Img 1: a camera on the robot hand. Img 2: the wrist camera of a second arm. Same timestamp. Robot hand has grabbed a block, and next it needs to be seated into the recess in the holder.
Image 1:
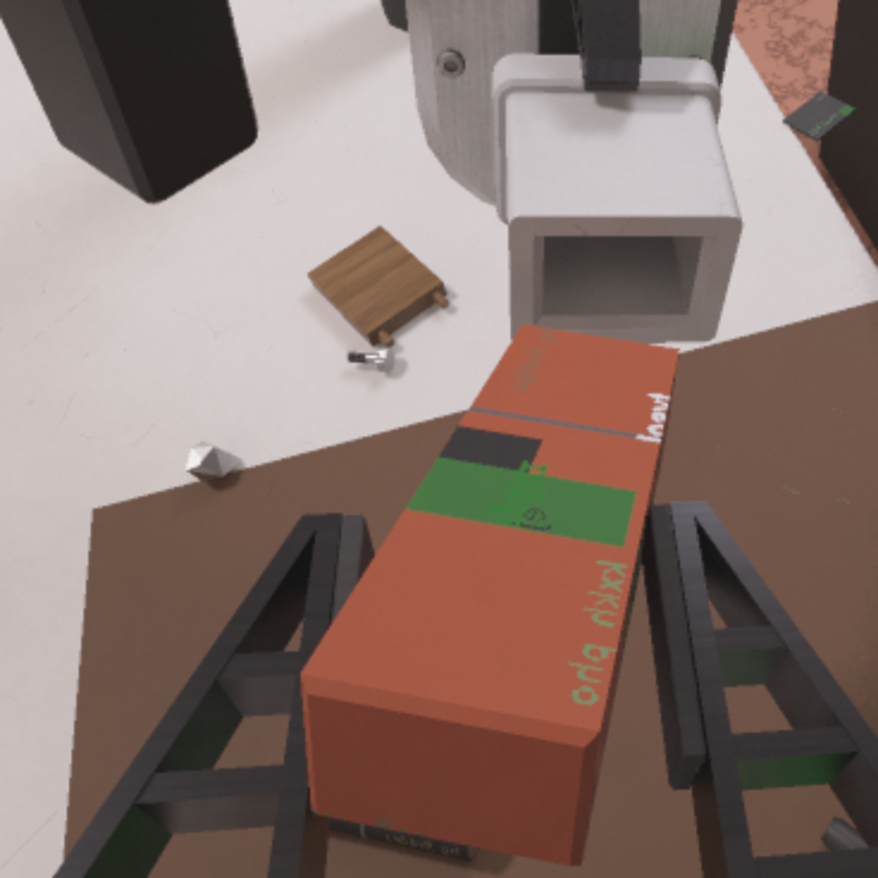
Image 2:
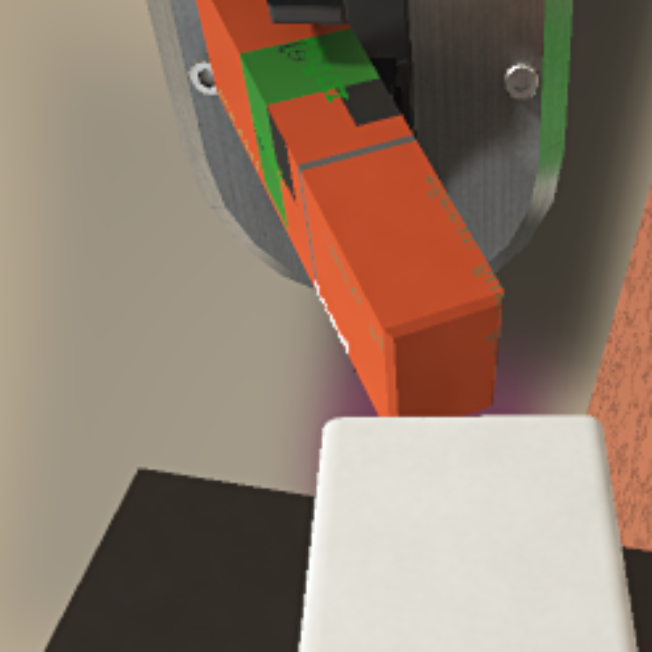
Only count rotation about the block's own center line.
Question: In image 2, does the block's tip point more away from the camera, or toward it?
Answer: Toward
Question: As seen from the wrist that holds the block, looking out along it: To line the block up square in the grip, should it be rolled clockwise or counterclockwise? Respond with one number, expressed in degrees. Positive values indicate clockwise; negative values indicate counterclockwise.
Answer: -4
